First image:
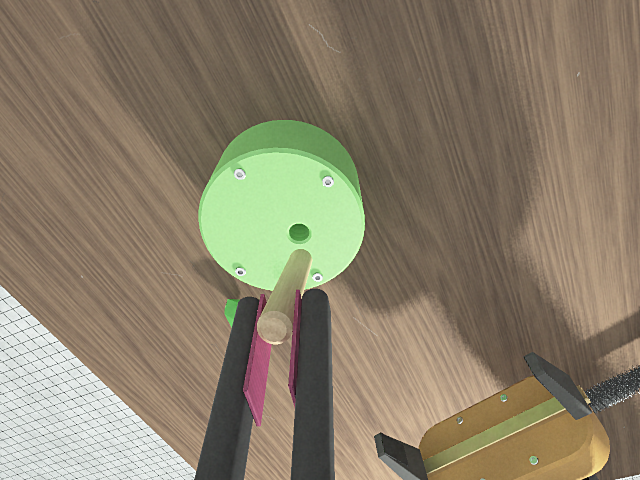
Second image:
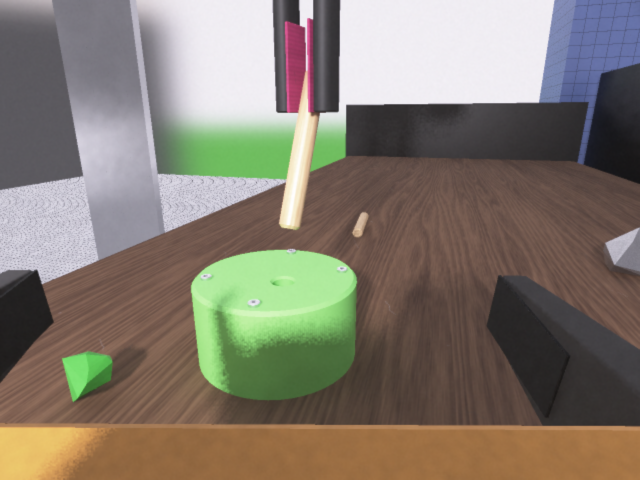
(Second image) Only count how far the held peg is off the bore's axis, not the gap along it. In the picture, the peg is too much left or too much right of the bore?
Too much right
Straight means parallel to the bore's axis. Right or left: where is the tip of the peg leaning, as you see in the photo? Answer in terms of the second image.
left
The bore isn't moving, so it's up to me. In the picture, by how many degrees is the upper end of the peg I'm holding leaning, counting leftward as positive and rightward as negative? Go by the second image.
-12°
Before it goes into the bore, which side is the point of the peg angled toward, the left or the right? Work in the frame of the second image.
It's angled toward the left.
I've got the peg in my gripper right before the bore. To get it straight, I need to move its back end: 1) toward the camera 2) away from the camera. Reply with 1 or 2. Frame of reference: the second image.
1
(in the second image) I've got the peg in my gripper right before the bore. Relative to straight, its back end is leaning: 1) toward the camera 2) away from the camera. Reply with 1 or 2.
2
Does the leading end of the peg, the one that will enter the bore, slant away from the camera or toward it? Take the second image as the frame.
toward
